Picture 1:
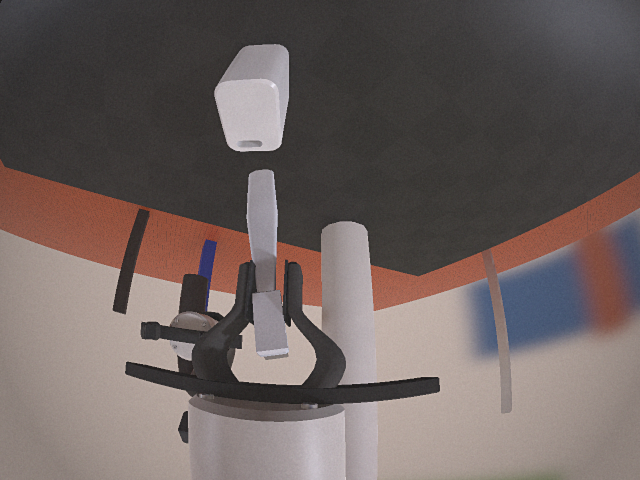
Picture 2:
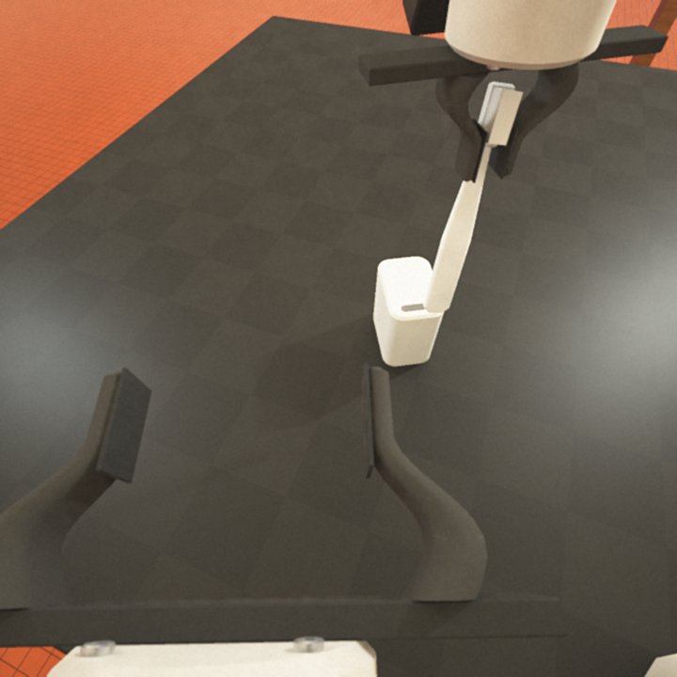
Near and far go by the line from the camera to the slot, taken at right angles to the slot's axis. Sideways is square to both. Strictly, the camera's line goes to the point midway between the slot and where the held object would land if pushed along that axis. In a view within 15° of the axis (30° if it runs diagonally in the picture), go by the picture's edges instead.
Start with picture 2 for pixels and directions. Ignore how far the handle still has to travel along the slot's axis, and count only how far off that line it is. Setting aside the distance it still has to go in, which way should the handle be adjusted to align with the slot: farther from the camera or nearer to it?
Farther
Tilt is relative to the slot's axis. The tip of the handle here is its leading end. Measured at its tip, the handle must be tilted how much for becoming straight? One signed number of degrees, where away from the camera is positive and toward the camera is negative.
+21°
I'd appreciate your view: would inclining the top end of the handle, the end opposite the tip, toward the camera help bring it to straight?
Yes
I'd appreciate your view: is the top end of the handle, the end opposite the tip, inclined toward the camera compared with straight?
No
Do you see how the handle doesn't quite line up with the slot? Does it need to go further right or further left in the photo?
It needs to go further left.
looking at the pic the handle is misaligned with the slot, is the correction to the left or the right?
to the left
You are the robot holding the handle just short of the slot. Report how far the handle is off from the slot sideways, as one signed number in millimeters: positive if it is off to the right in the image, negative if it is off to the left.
+13.5 mm
